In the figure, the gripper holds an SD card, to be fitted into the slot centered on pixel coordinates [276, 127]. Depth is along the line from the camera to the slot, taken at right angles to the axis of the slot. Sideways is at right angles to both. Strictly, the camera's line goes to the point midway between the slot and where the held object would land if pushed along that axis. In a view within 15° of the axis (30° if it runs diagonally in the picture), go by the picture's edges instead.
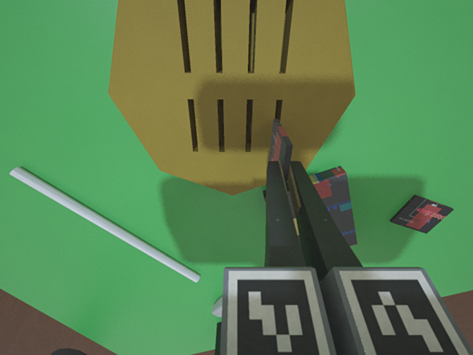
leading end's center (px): (272,144)
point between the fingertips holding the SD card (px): (282,165)
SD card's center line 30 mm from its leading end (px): (283,176)
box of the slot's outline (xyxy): [271, 99, 282, 152]
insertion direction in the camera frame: [0.00, -0.51, 0.86]
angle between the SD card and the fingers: 17 degrees
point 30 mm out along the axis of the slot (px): (291,154)
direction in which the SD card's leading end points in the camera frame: [0.02, -0.49, 0.87]
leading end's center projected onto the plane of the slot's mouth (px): (271,142)

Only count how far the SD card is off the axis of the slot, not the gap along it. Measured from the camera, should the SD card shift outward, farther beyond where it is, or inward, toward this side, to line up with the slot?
Inward

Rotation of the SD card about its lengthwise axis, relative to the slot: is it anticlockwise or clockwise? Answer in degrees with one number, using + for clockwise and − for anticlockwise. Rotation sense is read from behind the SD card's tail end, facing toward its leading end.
1

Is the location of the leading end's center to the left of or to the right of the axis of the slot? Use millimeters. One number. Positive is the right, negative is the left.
-4.8

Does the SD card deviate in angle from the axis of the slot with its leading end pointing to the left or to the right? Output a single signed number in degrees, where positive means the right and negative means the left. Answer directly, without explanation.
1
